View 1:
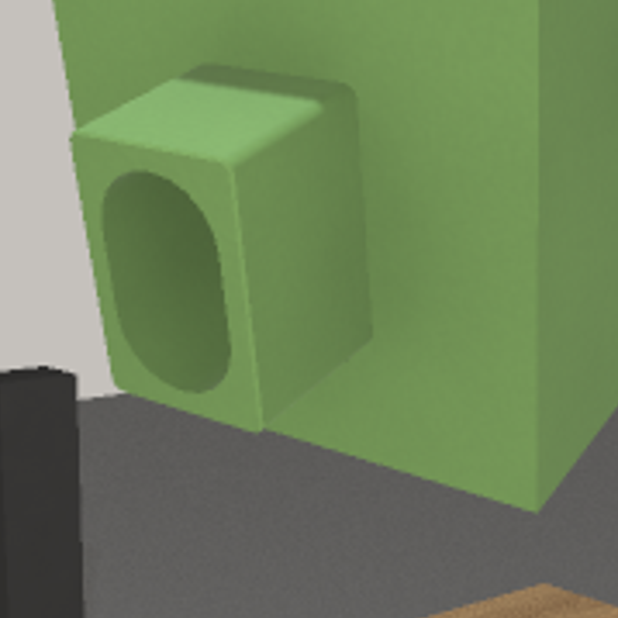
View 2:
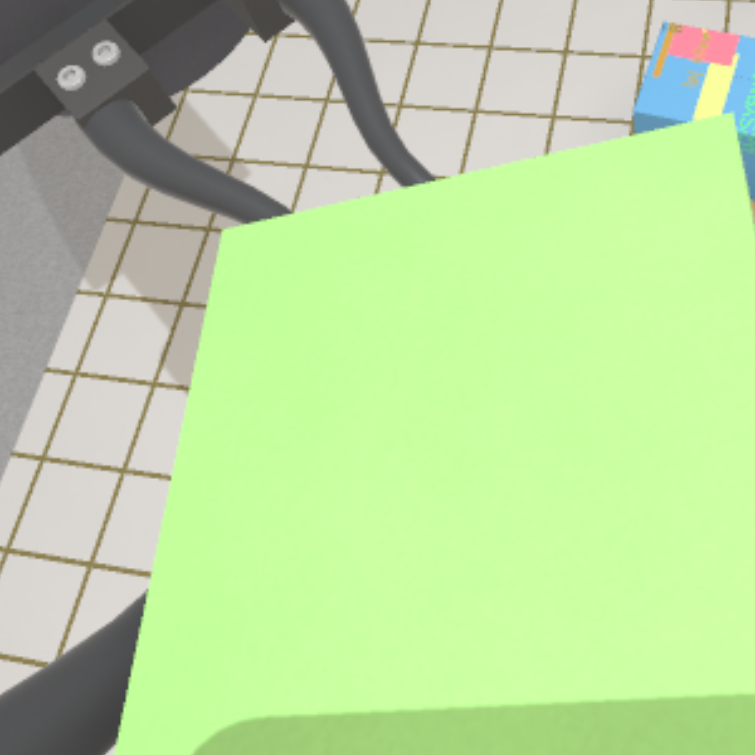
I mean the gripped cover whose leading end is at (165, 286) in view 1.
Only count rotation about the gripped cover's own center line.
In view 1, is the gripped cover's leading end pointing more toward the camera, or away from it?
Toward

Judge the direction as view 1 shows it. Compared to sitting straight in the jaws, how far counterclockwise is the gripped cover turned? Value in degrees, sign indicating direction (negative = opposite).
-15
